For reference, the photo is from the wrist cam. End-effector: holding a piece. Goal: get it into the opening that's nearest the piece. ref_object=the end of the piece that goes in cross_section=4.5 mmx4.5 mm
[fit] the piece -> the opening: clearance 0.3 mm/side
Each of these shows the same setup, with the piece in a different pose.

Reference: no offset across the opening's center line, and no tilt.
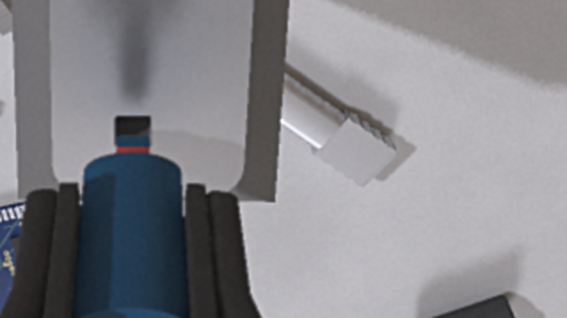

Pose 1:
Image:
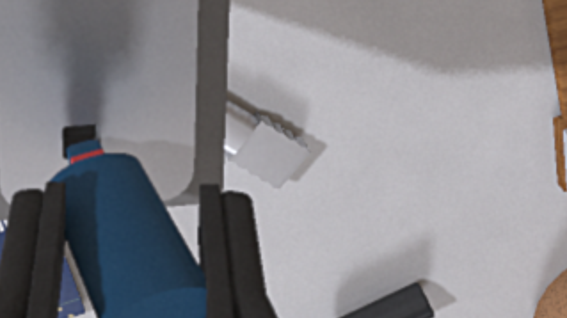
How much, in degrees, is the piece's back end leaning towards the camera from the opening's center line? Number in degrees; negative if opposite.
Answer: +1
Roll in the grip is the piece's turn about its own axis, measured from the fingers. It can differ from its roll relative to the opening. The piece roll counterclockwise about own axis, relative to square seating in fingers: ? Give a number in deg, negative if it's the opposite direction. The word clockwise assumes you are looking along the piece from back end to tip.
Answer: +8
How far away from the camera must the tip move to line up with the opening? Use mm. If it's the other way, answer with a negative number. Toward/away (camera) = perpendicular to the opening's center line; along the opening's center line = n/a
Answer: -1.2
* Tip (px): x=81, y=151
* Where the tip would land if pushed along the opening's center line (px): x=81, y=149

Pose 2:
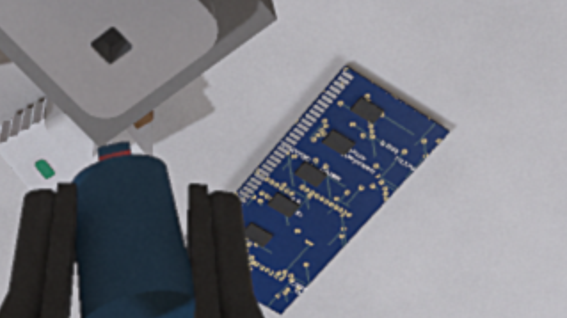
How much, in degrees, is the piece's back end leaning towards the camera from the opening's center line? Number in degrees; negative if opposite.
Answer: +5
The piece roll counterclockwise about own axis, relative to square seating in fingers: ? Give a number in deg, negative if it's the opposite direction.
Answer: +11
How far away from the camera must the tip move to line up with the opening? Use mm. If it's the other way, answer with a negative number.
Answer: -1.8
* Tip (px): x=115, y=151
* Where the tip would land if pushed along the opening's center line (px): x=119, y=55

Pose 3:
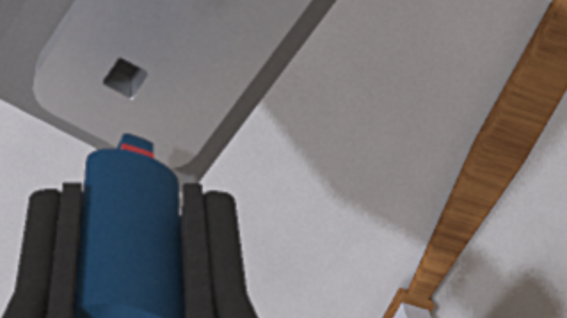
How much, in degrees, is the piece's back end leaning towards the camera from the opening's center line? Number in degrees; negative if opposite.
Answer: 0
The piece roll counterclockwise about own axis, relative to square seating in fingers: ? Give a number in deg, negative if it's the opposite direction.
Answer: -21
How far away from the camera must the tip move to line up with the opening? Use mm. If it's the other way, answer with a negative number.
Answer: -4.4
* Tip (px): x=133, y=143
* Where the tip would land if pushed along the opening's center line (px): x=133, y=104

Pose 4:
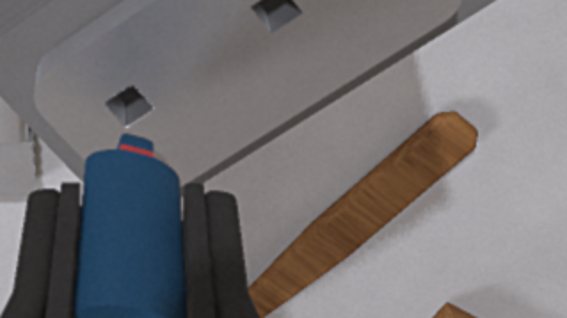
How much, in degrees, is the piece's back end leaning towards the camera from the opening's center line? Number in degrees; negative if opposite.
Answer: +1
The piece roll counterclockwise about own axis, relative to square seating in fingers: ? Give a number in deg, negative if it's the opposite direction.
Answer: -16
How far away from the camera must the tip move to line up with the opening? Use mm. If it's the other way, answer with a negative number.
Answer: -2.2
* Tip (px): x=133, y=143
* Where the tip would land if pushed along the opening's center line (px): x=132, y=119

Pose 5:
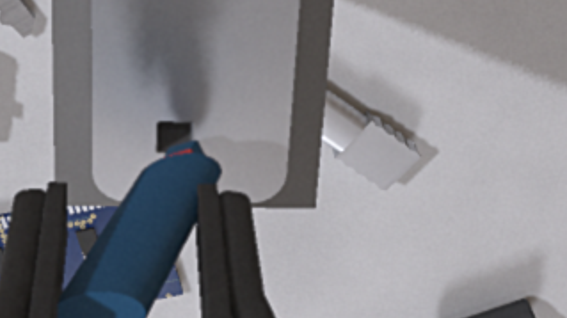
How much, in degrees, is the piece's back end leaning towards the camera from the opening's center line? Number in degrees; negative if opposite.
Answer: +3
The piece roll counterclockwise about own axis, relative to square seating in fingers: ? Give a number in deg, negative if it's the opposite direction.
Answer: +30
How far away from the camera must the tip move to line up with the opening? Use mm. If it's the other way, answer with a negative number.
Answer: -1.2
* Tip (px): x=193, y=150
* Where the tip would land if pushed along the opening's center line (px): x=193, y=144

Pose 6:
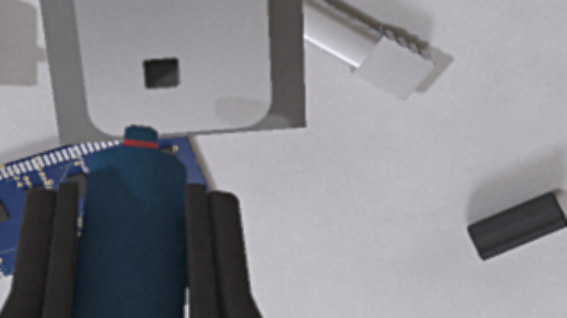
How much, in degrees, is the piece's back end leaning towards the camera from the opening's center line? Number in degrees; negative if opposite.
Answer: -3
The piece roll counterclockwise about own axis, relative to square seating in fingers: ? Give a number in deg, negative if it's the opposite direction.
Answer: -5
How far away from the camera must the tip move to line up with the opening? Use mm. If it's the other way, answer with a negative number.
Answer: -1.9
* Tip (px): x=140, y=133
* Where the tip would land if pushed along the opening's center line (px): x=140, y=84

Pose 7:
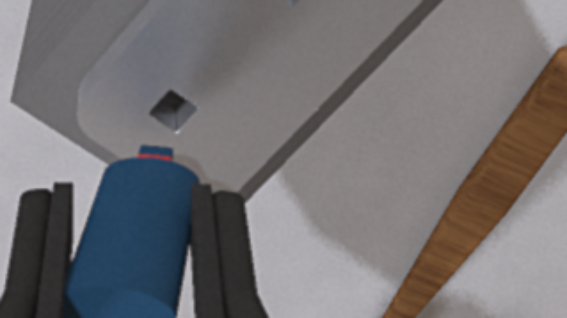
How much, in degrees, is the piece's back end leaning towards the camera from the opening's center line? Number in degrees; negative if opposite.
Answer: +7
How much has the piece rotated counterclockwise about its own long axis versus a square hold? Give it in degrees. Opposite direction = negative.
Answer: 0
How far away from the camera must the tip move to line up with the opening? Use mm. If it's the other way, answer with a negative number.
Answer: -4.0
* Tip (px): x=157, y=155
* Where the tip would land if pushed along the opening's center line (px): x=157, y=135
